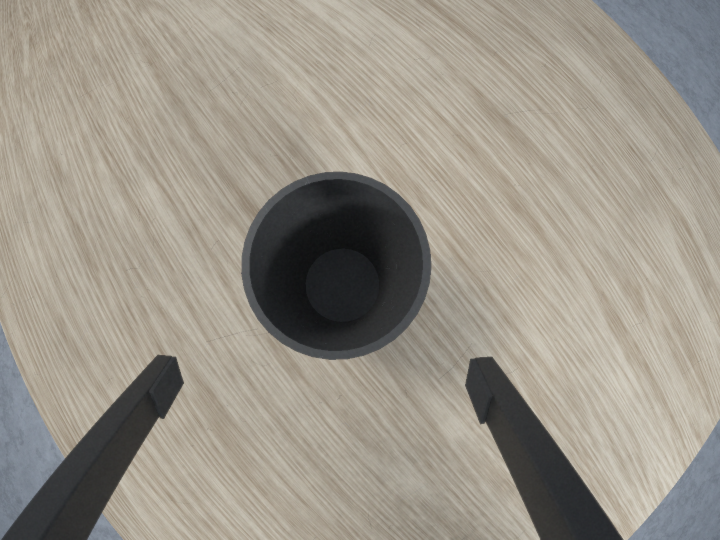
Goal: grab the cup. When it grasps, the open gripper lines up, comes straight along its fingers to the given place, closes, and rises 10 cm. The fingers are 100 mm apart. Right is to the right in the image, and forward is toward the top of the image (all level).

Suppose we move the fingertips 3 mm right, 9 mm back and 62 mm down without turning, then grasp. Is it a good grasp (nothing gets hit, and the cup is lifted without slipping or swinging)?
No
